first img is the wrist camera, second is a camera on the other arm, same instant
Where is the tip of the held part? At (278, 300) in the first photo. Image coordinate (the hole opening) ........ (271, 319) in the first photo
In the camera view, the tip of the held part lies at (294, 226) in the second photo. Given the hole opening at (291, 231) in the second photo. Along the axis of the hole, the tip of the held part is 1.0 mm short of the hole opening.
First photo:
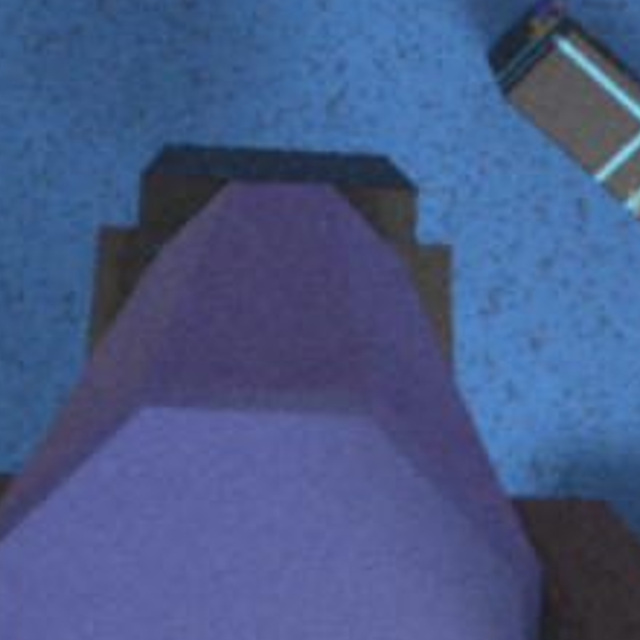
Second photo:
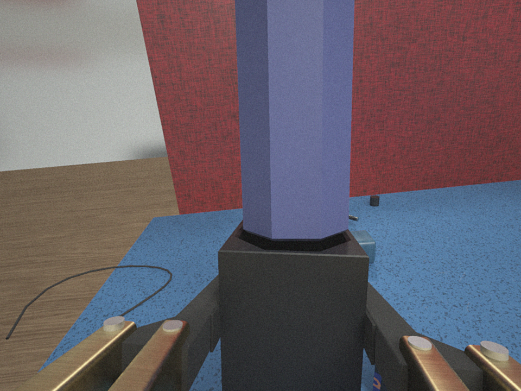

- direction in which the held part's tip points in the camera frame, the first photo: [0.11, -0.02, 0.99]
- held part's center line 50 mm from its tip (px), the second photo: (293, 91)
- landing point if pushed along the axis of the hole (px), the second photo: (294, 229)
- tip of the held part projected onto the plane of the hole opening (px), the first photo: (278, 299)
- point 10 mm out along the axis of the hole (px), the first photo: (271, 333)

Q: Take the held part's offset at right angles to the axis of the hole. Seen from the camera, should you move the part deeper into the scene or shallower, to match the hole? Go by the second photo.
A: Shallower

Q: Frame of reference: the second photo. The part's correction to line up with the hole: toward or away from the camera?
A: Toward

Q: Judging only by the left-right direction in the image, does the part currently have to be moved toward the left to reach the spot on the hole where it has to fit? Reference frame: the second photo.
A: Yes
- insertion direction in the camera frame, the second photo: [0.00, 0.99, 0.16]
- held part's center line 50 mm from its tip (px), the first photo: (272, 378)
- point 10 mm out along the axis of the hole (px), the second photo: (292, 205)

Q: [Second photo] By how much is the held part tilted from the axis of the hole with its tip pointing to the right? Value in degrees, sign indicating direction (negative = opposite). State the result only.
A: 1

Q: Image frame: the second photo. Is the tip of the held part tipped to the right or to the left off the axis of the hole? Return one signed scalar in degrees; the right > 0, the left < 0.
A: 1

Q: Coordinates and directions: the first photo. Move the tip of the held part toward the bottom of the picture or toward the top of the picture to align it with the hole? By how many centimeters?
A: down, 0.33 cm

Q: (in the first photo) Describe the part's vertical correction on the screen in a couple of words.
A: Move it down
